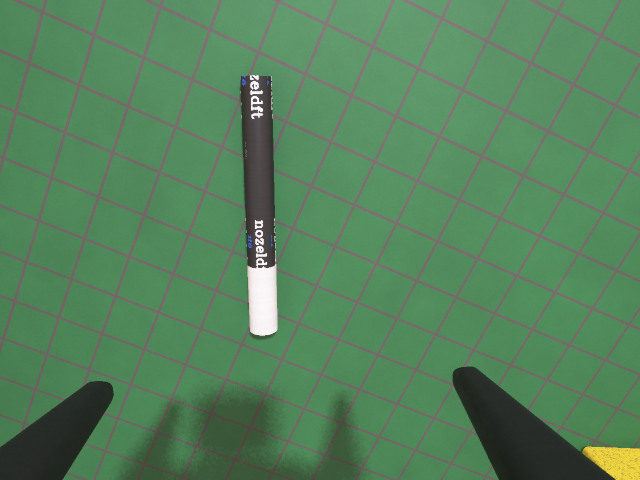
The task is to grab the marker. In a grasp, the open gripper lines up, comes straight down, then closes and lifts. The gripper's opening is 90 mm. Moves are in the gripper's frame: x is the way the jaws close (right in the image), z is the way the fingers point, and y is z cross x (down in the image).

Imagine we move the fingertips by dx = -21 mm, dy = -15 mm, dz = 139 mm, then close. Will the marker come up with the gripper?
No

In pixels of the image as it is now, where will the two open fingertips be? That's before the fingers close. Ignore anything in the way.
(171, 219) and (340, 213)

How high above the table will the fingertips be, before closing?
15 mm

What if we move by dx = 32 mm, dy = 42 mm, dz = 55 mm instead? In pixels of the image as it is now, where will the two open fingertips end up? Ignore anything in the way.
(264, 401) and (490, 392)

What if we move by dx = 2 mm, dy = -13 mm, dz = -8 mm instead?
(102, 361) and (472, 347)

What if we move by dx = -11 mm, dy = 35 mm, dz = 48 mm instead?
(146, 401) and (383, 391)

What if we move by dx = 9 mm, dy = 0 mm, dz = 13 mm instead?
(160, 364) and (469, 352)

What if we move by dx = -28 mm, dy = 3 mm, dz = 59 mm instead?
(101, 311) and (336, 302)

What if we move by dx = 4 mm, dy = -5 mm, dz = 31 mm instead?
(162, 320) and (439, 309)

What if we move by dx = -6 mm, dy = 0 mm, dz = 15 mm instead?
(114, 362) and (419, 350)
